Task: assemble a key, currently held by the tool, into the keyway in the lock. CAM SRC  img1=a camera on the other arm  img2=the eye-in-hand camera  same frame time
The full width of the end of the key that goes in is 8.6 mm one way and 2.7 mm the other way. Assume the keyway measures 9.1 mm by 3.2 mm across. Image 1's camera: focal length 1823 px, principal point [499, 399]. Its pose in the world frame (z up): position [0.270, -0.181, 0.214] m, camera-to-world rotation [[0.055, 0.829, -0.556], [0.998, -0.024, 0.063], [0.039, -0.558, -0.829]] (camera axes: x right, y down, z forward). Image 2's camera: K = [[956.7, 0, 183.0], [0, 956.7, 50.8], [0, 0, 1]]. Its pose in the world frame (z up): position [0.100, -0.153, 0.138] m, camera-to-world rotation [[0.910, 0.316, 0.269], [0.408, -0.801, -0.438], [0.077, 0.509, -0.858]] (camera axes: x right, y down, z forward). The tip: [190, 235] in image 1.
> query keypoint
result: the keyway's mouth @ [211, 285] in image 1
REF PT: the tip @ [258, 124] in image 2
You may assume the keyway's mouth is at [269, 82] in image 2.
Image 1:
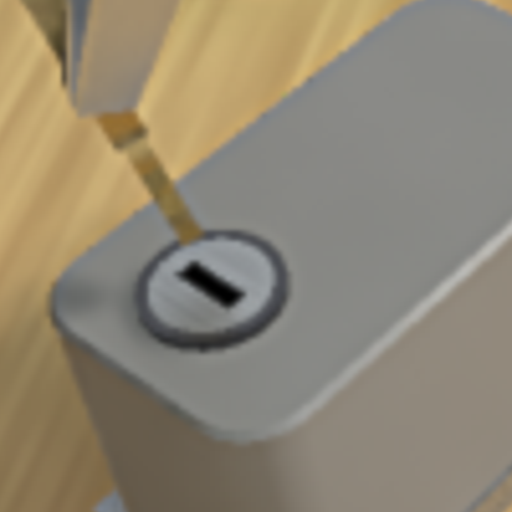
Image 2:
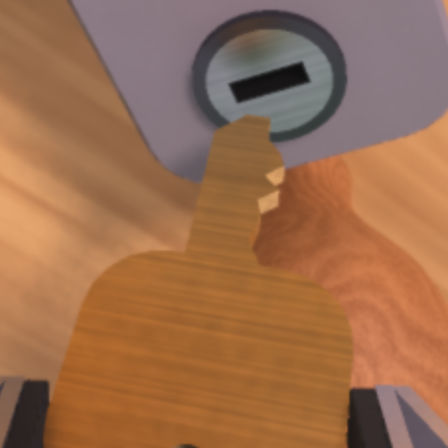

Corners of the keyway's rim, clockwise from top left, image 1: [174, 275], [194, 259], [248, 294], [228, 310]
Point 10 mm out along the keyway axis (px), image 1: [194, 224]
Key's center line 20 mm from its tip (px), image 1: [108, 102]
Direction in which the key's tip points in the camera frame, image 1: [0.31, 0.64, 0.71]
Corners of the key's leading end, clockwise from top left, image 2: [247, 114], [270, 117], [269, 133], [246, 130]
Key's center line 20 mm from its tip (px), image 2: [226, 281]
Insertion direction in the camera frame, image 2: [0.05, -0.55, 0.83]
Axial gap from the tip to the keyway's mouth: 7.3 mm
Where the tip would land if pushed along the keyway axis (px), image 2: [257, 85]
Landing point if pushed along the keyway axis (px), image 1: [203, 279]
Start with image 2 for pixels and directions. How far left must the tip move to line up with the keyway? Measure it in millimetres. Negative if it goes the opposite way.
-1.3
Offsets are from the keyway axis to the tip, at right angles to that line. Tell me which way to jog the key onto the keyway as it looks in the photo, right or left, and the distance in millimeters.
Right, 1.3 millimeters
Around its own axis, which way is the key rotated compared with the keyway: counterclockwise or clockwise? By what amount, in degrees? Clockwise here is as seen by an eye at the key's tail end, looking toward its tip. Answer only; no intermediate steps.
22° clockwise
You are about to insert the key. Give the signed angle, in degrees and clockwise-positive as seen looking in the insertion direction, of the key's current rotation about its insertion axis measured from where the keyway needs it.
+22°
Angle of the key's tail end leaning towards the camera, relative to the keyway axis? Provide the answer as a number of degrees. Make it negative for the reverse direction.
-11
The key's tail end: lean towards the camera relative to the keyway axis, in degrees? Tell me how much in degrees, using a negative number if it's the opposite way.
-11
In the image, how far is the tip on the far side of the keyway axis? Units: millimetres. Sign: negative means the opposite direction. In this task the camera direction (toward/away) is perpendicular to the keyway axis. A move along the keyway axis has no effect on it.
0.4
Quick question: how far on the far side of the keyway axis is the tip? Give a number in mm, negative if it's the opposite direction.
0.4
